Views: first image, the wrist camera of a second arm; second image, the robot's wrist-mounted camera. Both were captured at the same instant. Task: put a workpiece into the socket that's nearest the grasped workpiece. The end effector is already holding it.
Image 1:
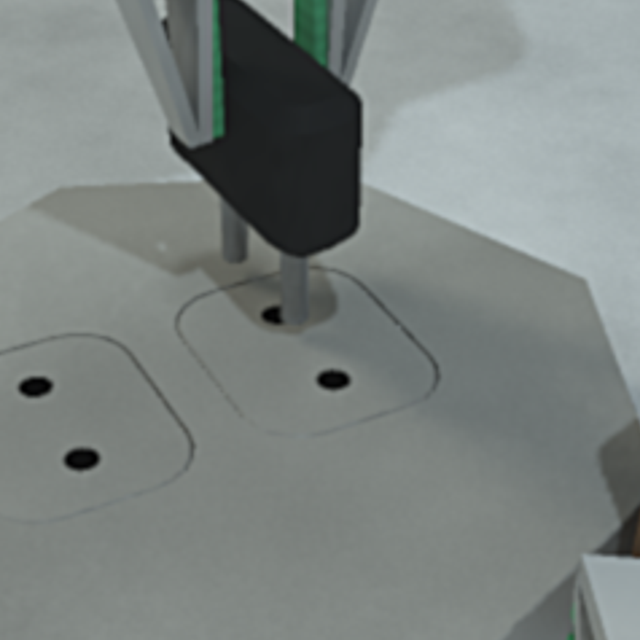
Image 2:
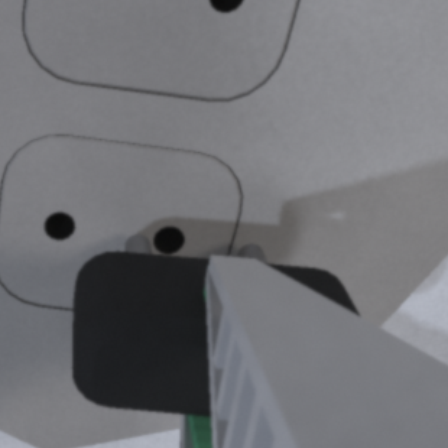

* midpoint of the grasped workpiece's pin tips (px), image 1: [264, 287]
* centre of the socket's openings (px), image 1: [304, 346]
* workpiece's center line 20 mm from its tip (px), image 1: [261, 179]
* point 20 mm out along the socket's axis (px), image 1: [306, 235]
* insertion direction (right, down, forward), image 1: [0.01, 0.71, 0.71]
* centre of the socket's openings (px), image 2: [114, 233]
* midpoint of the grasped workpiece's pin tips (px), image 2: [193, 249]
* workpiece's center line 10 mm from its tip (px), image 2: [200, 275]
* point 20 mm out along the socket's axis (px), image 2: [121, 290]
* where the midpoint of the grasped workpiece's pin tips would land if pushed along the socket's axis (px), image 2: [191, 241]
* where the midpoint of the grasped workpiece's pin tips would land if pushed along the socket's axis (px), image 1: [265, 303]

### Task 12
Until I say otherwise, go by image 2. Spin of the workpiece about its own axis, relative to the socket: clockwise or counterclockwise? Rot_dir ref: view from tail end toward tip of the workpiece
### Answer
counterclockwise

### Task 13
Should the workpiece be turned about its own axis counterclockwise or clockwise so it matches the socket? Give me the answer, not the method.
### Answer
clockwise

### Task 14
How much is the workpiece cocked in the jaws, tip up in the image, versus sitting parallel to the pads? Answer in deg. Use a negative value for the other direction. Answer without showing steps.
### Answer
0

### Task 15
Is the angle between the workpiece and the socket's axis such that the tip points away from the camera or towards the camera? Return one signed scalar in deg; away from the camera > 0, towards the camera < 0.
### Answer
3

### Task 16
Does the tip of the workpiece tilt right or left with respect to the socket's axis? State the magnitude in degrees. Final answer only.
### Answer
1 deg right

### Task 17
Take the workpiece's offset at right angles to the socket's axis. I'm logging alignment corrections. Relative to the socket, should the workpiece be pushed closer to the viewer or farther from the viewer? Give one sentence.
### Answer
It should be pushed closer to the viewer.

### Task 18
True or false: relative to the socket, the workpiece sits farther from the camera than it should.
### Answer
True
